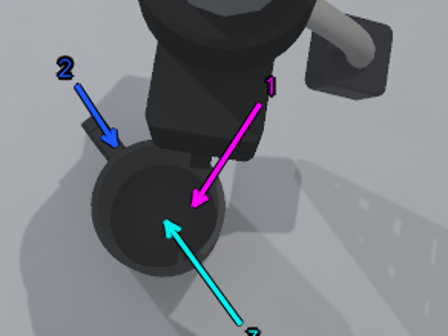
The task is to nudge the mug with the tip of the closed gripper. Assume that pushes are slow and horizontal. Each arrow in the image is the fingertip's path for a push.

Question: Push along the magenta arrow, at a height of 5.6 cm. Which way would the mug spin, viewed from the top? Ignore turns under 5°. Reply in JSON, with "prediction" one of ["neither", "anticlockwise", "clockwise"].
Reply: {"prediction": "clockwise"}
